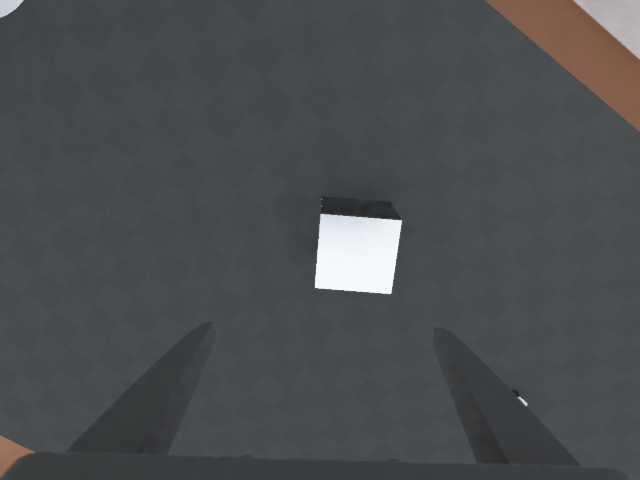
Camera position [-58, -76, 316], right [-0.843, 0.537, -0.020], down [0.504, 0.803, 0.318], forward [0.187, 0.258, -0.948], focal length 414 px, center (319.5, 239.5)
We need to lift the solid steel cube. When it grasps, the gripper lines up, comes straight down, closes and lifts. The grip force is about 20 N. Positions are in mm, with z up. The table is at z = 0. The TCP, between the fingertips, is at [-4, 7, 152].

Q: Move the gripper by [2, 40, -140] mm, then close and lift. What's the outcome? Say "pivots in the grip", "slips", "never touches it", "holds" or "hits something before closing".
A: slips

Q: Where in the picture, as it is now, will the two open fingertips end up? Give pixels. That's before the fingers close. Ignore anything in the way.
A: [289, 276] and [413, 279]

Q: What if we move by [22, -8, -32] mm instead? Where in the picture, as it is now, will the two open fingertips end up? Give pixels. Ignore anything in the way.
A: [188, 305] and [373, 309]

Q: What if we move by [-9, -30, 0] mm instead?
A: [188, 267] and [418, 272]
